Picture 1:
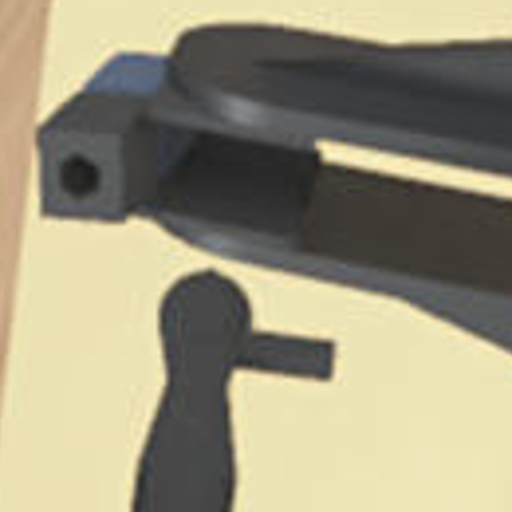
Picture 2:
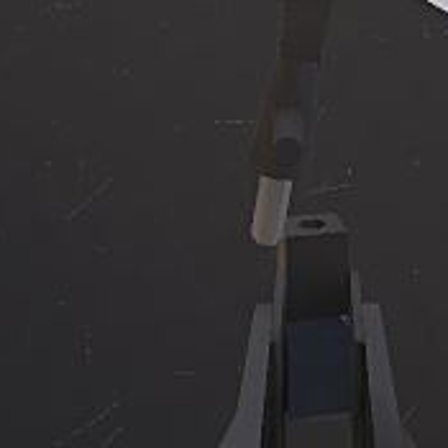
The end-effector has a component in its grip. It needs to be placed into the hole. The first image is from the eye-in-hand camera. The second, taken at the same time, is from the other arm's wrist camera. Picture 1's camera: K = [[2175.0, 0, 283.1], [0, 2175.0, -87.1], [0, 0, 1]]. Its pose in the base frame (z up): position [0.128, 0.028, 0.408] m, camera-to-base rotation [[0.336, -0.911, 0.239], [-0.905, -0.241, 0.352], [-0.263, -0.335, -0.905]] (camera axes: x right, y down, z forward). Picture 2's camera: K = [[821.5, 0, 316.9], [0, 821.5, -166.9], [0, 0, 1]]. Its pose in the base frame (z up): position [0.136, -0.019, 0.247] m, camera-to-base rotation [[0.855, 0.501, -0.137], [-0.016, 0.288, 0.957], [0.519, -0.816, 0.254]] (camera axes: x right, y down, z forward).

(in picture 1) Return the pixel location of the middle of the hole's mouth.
x=79, y=177
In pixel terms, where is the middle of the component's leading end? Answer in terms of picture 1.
x=209, y=285
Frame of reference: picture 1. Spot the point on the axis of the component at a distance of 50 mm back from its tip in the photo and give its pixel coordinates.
x=182, y=501
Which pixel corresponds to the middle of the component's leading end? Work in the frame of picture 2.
x=266, y=237
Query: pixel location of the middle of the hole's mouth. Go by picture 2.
x=311, y=224
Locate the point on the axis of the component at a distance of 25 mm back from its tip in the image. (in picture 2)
x=300, y=42
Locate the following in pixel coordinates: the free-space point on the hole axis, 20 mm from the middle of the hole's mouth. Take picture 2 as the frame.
x=308, y=76
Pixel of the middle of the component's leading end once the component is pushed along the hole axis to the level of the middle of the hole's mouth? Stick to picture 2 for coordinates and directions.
x=266, y=264
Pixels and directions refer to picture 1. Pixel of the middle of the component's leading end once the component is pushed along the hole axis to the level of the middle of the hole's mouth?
x=219, y=271
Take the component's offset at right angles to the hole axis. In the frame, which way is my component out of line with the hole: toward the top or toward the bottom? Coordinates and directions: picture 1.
bottom
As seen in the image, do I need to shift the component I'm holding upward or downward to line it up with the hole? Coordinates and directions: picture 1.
upward
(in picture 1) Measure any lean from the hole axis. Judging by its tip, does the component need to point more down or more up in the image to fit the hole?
up
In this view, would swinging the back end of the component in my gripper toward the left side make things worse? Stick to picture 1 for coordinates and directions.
No
